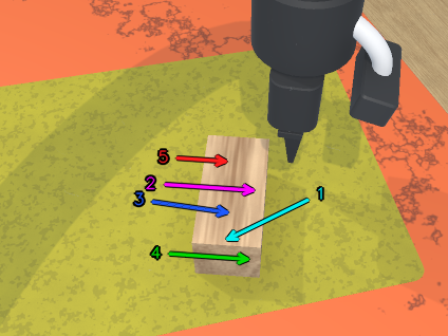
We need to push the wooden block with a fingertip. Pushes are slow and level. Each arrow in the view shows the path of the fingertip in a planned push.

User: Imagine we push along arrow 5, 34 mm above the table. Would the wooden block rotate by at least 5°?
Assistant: Yes
